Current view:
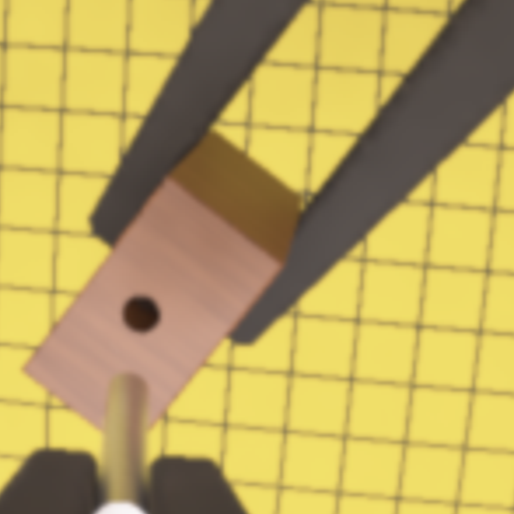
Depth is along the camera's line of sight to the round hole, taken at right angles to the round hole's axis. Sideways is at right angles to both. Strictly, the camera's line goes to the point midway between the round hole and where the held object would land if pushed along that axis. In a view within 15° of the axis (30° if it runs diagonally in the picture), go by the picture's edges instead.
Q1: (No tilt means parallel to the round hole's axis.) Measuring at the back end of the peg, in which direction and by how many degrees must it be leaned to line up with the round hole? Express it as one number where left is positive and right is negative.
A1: +8°
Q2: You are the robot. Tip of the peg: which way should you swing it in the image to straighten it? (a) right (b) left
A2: a
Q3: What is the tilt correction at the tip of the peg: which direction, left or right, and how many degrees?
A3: Right, 8°
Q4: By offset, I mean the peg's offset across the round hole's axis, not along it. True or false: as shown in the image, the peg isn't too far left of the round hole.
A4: True
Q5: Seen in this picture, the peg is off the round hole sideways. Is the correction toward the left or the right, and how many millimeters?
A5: Toward the left, 3.6 mm
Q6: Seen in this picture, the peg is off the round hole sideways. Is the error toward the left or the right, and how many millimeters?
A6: Toward the right, 3.6 mm
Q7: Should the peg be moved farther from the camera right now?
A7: No
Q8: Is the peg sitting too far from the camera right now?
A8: Yes
